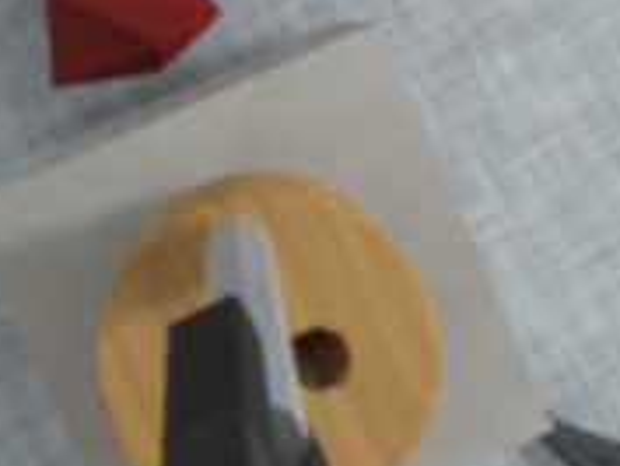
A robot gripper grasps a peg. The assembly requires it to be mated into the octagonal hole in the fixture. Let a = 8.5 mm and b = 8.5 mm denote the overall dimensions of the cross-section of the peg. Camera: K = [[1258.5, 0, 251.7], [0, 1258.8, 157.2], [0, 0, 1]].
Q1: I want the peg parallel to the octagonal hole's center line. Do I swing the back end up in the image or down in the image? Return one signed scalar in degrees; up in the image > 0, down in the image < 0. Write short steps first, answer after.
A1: Tip at (237, 245)
20 mm back along its center line: (244, 301)
If it were straight, that would be at (241, 275)
The difference has a component of 26.5 px down in the image
At about 8.21 px/mm, that's 26.5 / 8.21 = 3.2 mm
Its back end leans asin(3.2 / 20) = 9° that way, so its tip points up in the image
=> 9
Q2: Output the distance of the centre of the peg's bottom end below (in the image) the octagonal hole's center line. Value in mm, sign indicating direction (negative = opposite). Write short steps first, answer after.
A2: Tip at (237, 245), octagonal hole at (317, 360)
Gap along the axis ≈ 2.9 mm
Pushed straight in, it lands at (237, 242)
Its miss has a component of 119.0 px up in the image
Scale that way ≈ 7.09 px/mm
Offset = 119.0 / 7.09 = 16.8 mm
=> -16.8
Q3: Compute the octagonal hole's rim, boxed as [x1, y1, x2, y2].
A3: [284, 328, 350, 392]
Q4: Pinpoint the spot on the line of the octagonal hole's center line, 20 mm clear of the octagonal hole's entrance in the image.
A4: (330, 404)
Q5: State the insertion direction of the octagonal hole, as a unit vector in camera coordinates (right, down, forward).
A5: [-0.03, -0.11, 0.99]
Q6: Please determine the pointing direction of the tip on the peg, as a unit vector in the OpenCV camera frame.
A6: [-0.05, -0.27, 0.96]
